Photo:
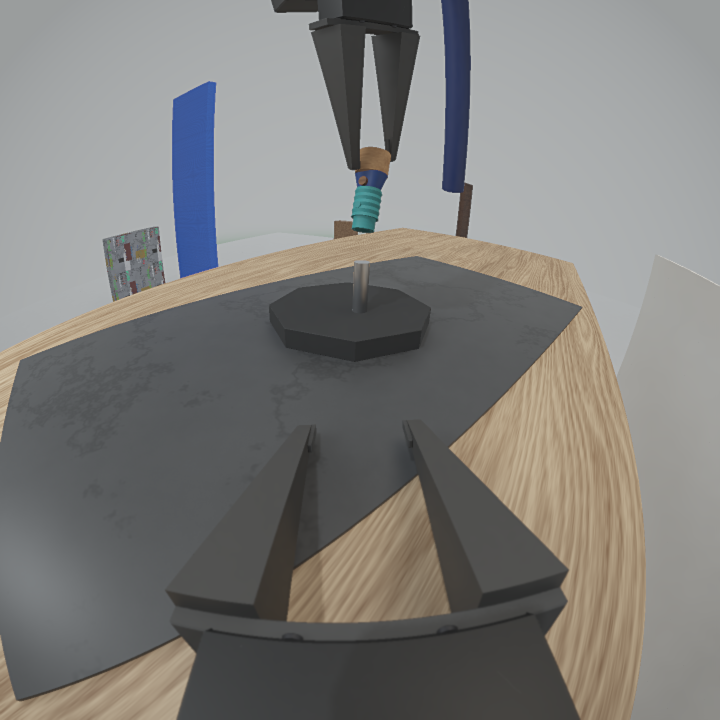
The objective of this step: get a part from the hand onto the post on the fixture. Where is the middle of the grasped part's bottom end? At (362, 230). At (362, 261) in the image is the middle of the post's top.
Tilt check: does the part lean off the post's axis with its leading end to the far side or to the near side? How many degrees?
Near side, 20°
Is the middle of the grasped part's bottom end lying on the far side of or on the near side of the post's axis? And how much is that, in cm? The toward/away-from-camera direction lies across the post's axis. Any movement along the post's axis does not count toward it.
Unclear from this view: somewhere between 1.50 cm to the near side and 0.20 cm to the far side. A closer look or another angle would help.
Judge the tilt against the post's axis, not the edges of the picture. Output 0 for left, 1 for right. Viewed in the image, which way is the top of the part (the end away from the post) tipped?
1
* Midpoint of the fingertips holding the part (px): (373, 165)
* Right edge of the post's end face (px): (369, 262)
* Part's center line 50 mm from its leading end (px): (371, 176)
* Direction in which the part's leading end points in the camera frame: [-0.14, 0.98, 0.16]
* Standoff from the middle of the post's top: 2.78 cm
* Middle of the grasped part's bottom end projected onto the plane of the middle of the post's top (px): (361, 262)
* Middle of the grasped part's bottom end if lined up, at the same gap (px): (363, 230)
